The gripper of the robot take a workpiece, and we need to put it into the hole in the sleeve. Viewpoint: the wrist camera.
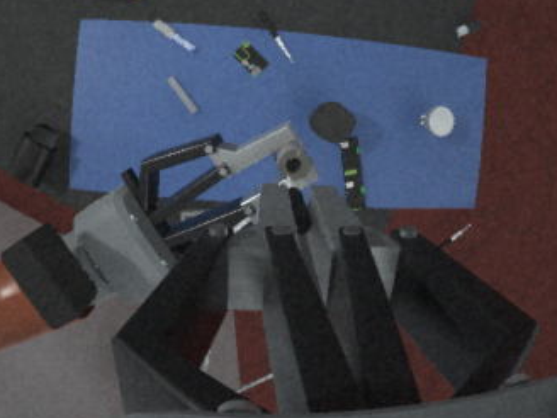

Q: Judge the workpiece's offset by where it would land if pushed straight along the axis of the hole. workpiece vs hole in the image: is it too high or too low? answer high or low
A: low
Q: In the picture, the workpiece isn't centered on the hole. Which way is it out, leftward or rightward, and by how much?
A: Leftward, 3.6 mm
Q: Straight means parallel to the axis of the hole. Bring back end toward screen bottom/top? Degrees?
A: Toward screen bottom, 2°
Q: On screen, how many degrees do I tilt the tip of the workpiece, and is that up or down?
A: 2°, up
